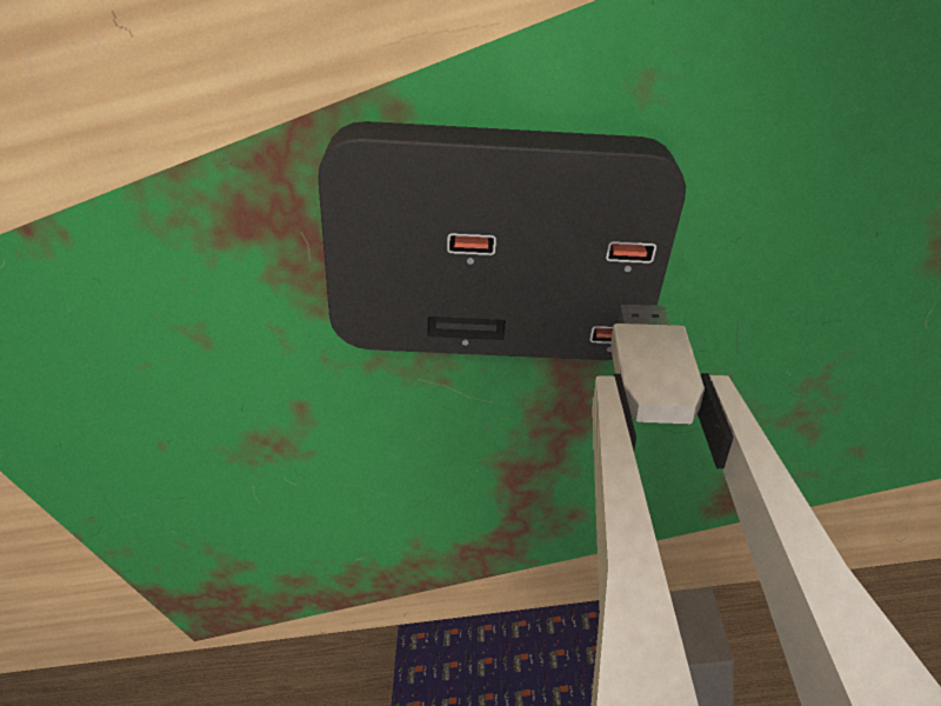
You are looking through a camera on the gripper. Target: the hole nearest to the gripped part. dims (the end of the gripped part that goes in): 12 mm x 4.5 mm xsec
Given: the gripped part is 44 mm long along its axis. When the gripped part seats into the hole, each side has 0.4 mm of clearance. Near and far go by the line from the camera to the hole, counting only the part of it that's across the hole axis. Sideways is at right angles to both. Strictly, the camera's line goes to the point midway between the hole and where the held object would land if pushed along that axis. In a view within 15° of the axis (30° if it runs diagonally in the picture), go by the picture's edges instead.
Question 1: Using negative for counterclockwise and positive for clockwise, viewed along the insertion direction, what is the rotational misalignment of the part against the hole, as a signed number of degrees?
-4°
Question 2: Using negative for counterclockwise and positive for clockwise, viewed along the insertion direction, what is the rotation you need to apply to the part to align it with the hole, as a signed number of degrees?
+4°
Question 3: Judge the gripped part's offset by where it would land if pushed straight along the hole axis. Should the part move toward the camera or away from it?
toward
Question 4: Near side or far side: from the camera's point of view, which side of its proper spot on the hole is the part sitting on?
Far side
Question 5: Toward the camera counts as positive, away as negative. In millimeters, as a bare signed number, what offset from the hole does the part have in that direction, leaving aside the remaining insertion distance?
-5.3
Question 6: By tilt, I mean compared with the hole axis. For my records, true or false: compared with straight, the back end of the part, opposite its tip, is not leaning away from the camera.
True
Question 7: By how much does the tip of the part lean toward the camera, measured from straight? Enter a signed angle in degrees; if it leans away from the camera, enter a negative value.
-5°
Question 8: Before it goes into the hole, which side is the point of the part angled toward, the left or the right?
It's angled toward the right.
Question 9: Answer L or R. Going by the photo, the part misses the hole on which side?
L
